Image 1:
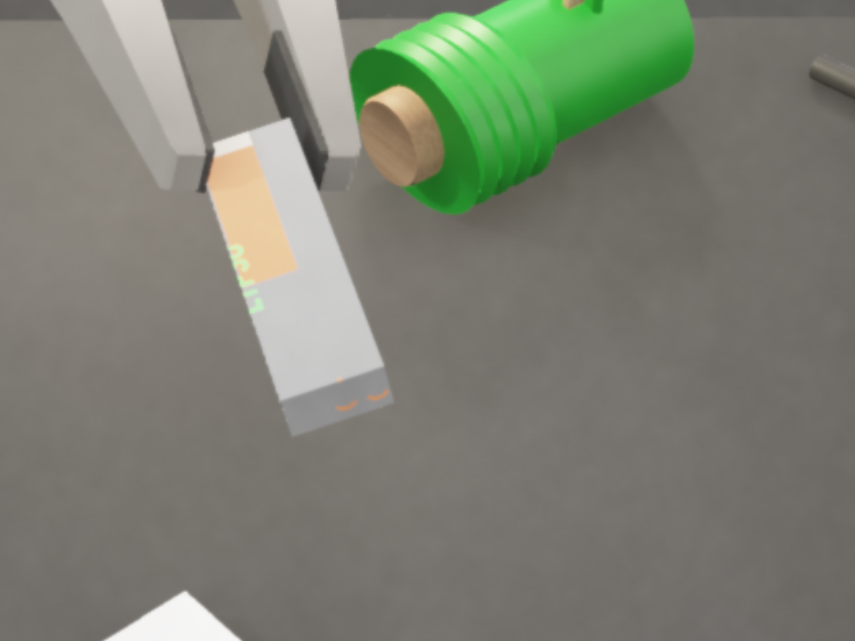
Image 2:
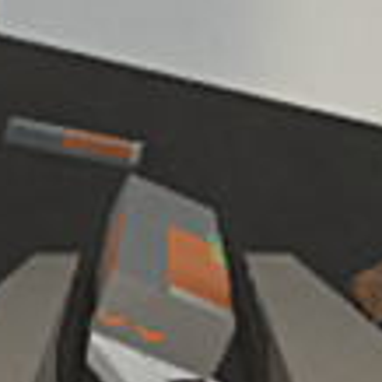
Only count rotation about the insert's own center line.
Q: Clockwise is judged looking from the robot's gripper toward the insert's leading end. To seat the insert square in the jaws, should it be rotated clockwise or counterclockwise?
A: Counterclockwise
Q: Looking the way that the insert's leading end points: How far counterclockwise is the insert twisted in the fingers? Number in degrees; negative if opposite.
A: -25
